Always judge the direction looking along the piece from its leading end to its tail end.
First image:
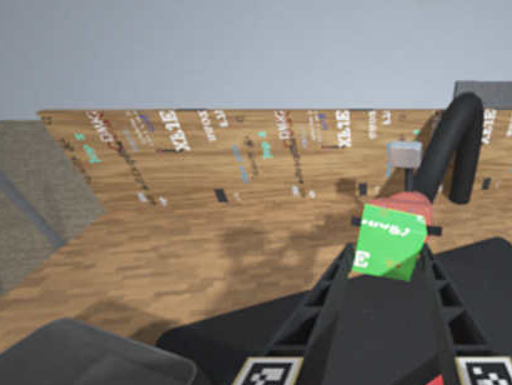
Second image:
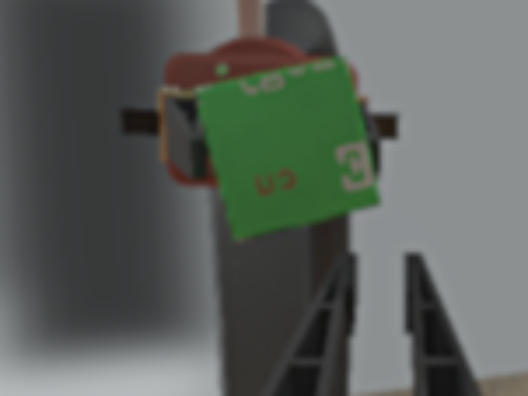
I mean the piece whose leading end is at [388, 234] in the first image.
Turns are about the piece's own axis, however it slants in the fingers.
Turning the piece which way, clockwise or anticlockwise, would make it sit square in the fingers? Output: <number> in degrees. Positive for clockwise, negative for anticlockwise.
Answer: 14
